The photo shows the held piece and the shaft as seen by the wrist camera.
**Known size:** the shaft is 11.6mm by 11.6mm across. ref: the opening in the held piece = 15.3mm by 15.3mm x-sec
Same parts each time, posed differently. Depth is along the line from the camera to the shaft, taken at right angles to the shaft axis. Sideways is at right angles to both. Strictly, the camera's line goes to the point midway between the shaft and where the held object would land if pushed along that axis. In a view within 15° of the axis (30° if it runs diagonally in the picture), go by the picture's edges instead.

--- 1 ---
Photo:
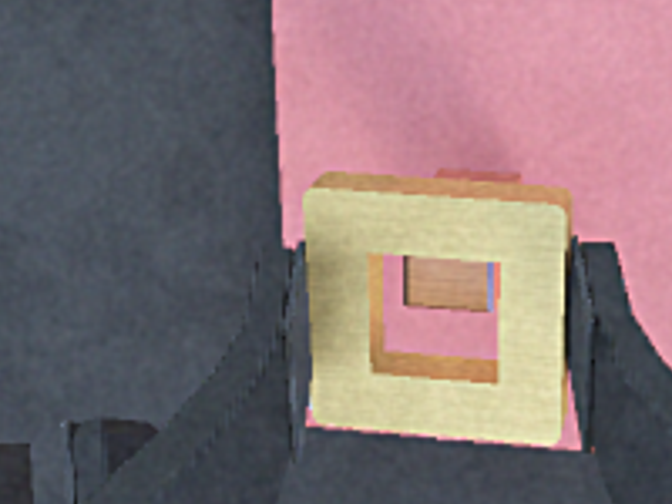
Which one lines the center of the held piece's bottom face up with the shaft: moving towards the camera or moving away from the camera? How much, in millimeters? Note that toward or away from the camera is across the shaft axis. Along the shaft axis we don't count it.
0.8 mm away
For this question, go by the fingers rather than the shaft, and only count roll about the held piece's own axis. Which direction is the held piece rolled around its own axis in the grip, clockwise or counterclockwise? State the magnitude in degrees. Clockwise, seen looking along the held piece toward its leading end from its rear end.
1° clockwise
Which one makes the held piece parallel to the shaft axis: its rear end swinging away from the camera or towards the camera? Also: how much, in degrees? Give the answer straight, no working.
0°
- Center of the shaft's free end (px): [447, 269]

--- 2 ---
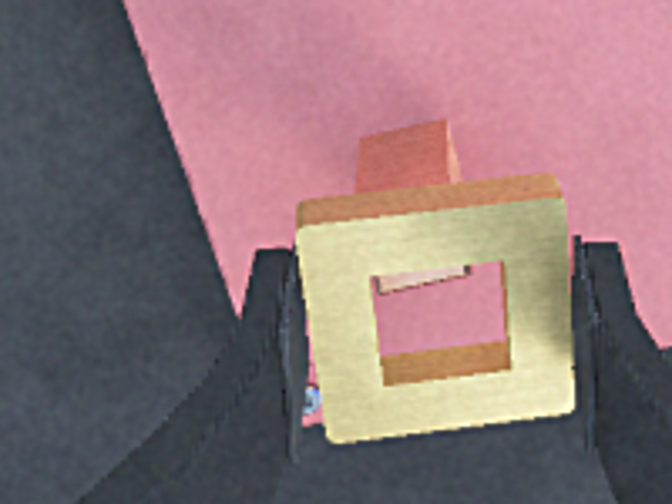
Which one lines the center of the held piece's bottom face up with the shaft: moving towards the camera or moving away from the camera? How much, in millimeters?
5.6 mm towards
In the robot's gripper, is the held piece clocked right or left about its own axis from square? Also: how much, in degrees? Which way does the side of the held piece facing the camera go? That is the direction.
4° left
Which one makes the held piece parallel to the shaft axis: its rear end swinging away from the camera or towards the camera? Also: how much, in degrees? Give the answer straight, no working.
2° towards
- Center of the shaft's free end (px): [413, 247]

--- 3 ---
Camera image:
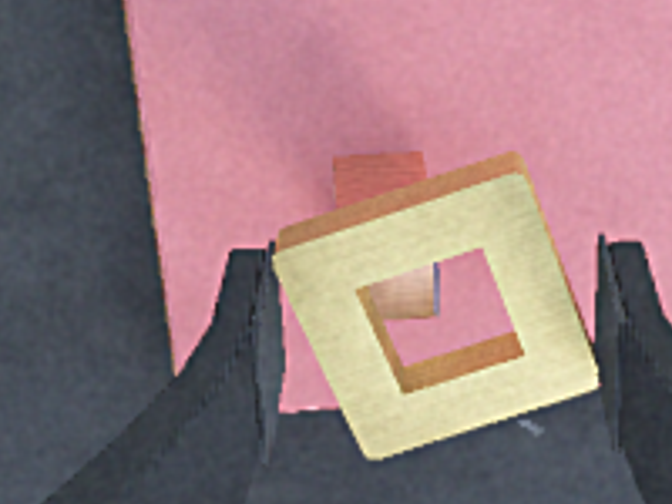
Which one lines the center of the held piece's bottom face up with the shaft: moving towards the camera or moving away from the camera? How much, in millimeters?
0.7 mm towards
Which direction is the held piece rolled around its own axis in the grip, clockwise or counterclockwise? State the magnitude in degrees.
19° counterclockwise
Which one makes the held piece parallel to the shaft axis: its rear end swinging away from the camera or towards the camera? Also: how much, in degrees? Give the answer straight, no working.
7° away
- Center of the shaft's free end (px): [391, 285]

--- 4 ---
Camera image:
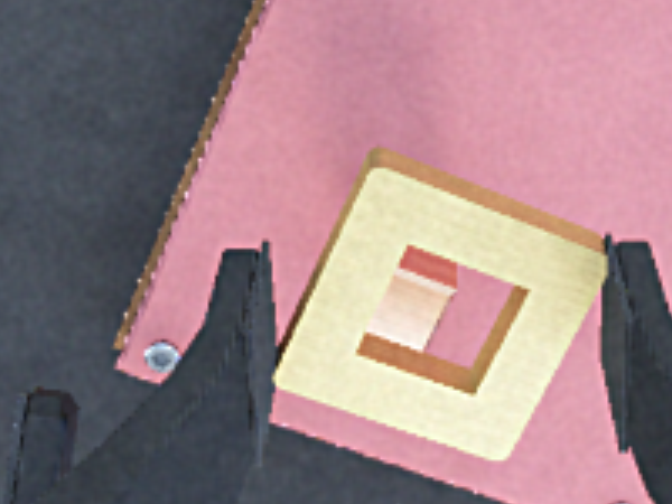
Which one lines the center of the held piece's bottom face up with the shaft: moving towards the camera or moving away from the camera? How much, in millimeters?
8.5 mm away
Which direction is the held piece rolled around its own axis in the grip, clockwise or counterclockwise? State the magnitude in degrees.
25° clockwise
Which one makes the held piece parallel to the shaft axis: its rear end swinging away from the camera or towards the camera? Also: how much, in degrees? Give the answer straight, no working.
1° away
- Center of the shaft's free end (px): [397, 313]

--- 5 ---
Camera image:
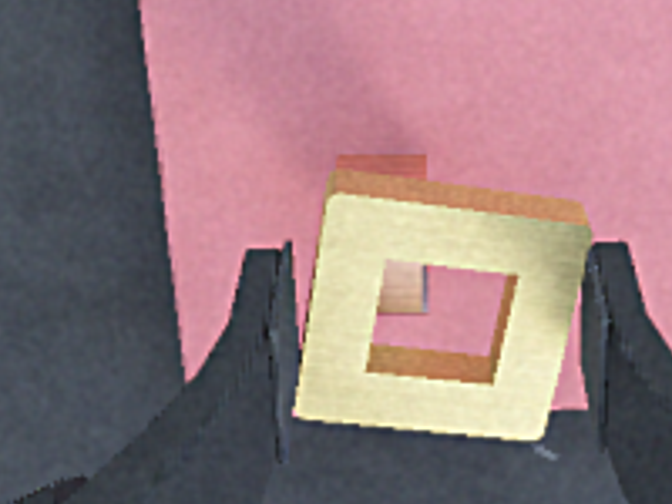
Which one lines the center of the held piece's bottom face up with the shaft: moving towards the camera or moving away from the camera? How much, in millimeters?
0.5 mm towards
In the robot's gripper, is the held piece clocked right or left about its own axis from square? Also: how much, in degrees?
11° right
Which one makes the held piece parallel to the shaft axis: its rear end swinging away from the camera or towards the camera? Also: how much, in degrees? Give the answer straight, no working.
0°
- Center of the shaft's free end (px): [379, 277]

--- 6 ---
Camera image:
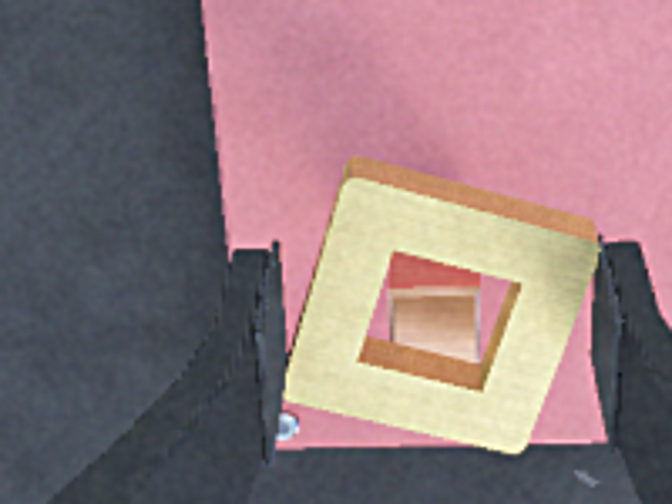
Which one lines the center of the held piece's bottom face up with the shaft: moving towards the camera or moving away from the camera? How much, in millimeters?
9.3 mm away
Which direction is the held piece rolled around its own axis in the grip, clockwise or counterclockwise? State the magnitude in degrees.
18° clockwise
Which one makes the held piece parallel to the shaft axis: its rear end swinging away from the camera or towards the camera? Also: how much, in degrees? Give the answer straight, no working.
4° away
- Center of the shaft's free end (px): [435, 330]

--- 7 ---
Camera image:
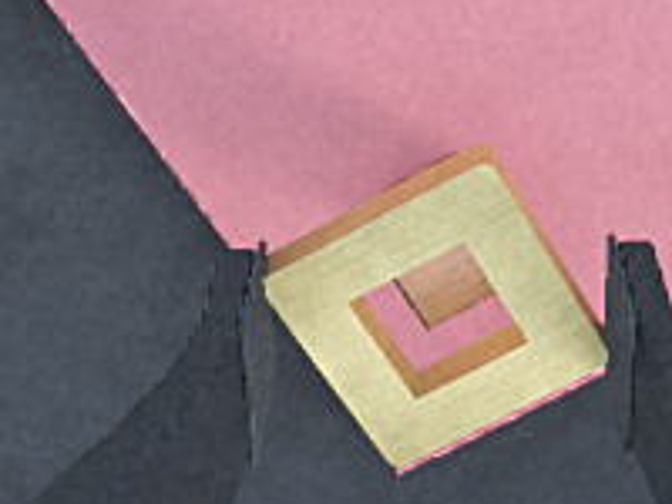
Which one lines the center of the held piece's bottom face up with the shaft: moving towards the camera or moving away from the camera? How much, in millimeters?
1.5 mm away
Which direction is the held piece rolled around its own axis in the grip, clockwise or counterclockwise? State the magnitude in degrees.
29° counterclockwise
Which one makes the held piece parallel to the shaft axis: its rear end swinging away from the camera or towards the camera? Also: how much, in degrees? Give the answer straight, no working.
0°
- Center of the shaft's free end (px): [443, 277]

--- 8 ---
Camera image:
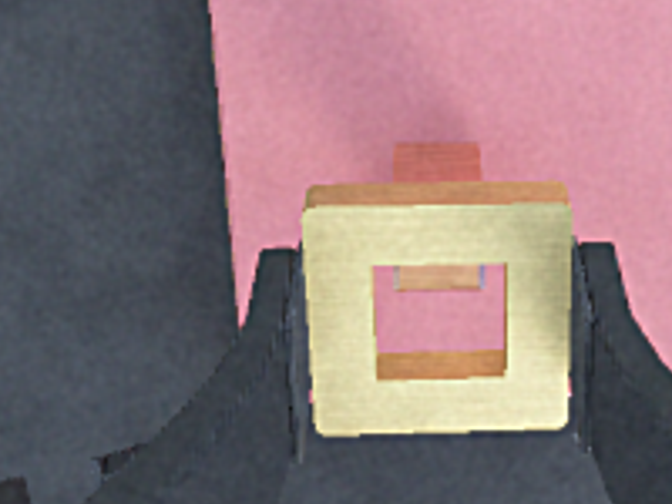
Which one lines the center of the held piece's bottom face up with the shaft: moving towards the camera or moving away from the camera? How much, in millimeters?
0.0 mm
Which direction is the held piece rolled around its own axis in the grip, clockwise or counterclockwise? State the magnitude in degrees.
0°
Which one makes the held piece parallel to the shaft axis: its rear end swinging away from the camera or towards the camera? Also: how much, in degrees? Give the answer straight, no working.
0°
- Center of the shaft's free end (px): [438, 253]
